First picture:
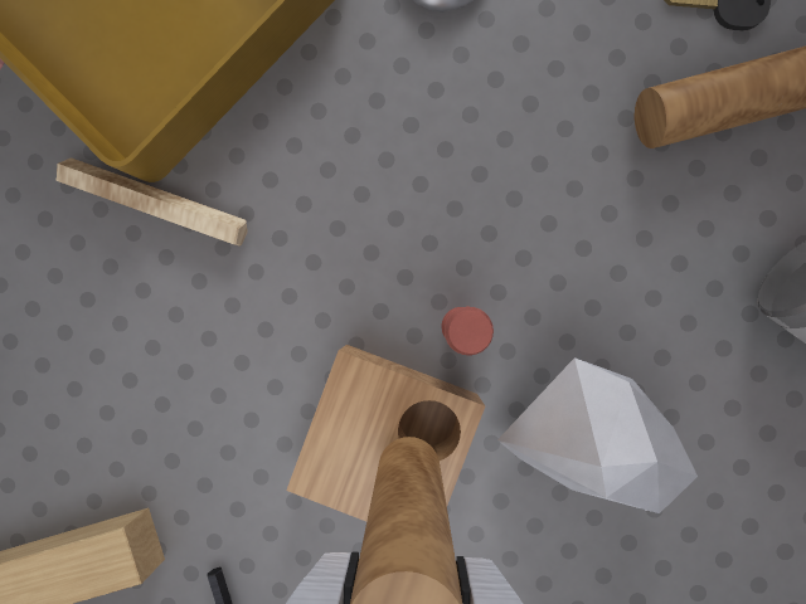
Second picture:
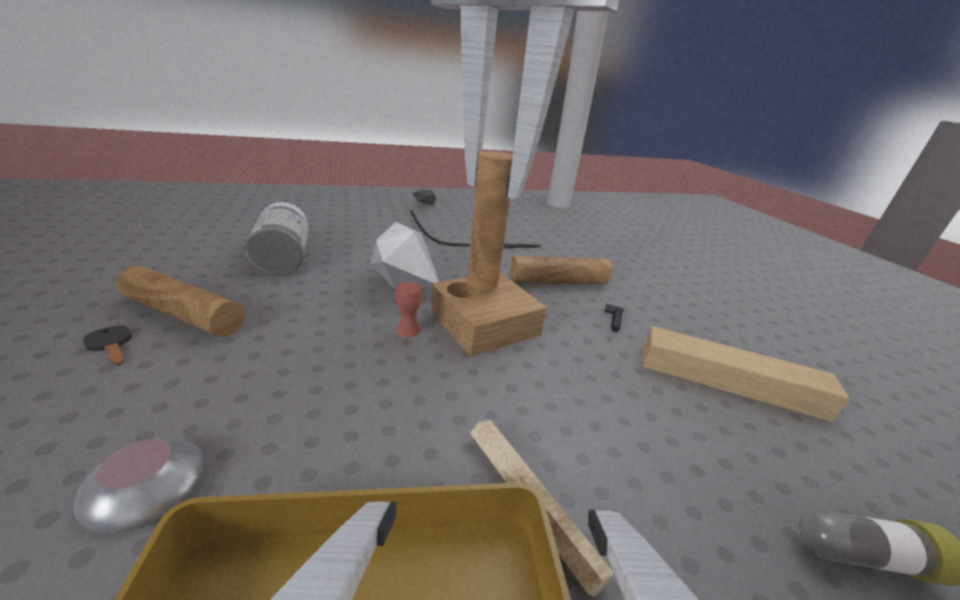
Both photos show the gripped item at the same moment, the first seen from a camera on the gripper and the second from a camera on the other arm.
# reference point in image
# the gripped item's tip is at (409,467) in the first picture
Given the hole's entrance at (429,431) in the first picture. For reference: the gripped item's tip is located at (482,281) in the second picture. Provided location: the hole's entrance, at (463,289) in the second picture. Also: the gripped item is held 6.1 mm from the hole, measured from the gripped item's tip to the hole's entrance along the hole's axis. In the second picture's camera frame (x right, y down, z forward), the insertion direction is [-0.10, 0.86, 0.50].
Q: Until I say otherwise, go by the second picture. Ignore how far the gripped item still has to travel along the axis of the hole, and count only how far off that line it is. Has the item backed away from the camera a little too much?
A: Yes

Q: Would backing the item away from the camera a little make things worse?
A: Yes

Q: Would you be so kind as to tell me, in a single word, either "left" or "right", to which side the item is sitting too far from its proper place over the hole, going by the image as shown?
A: right
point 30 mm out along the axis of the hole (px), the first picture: (431,452)
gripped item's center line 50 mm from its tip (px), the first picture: (408,517)
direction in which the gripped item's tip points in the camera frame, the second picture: [-0.10, 0.86, 0.50]
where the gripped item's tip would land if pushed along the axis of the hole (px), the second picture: (482,288)
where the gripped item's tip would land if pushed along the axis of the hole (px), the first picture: (409,462)
